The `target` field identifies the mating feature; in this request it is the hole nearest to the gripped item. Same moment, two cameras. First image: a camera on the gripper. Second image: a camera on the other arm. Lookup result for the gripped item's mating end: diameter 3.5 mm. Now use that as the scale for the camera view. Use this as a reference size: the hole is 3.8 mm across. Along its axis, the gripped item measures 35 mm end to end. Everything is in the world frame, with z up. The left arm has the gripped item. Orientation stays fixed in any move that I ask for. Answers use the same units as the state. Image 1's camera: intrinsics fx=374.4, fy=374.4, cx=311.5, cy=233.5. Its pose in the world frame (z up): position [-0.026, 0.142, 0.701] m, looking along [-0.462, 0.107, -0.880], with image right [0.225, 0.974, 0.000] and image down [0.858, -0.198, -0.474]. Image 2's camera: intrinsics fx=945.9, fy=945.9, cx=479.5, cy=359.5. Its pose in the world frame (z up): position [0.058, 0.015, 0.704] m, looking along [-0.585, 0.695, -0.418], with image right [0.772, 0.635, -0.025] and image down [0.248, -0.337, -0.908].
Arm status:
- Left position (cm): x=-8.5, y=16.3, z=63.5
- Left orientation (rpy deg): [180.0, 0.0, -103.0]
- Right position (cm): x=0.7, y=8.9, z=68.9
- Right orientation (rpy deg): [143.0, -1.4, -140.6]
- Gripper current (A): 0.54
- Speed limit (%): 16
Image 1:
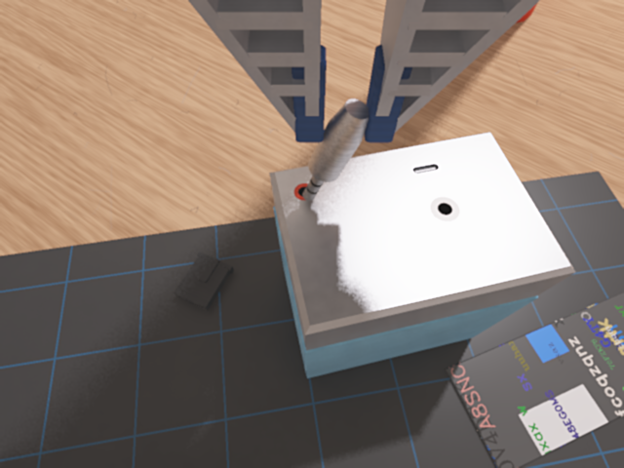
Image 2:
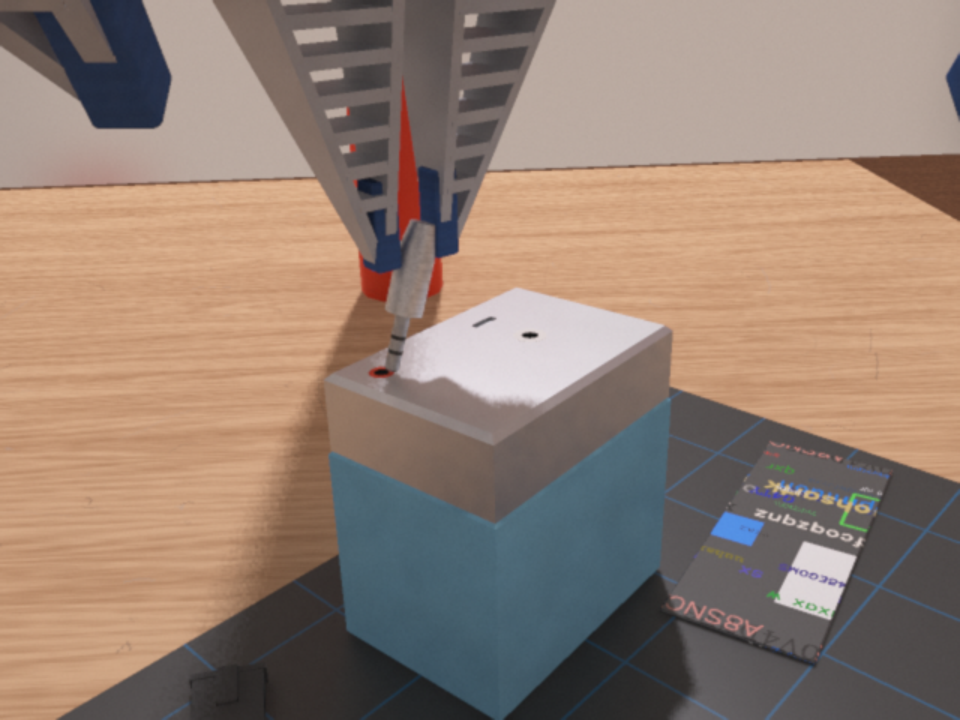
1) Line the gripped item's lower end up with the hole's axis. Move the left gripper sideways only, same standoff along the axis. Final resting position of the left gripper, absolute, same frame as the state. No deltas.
x=-8.8, y=16.3, z=63.5
